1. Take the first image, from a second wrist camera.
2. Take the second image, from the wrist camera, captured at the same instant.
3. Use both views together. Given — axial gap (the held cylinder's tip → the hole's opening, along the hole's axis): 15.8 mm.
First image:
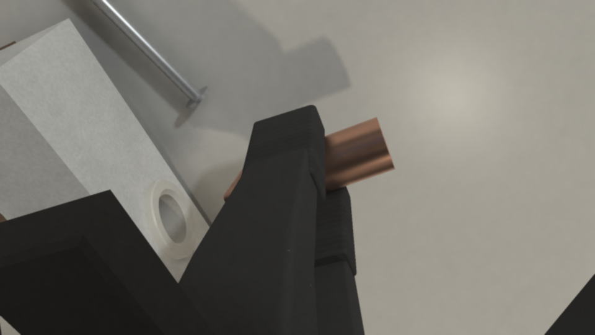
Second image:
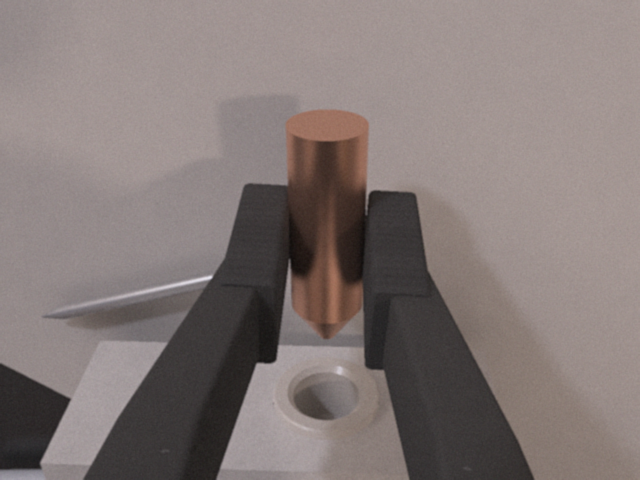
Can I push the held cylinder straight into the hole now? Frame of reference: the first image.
Yes. It's lined up and straight, so guide it straight in.
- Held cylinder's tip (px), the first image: (226, 199)
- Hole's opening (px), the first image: (176, 217)
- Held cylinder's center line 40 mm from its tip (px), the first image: (364, 150)
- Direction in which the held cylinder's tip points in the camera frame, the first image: [-0.92, 0.33, 0.21]
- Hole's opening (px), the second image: (326, 391)
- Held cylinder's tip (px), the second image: (326, 334)
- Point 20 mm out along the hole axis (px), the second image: (326, 318)
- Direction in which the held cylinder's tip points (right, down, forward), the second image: [0.00, 0.85, 0.52]
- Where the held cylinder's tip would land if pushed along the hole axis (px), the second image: (326, 391)
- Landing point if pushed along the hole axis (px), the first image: (176, 217)
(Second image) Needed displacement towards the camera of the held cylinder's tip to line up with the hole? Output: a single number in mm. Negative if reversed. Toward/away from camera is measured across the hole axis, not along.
0
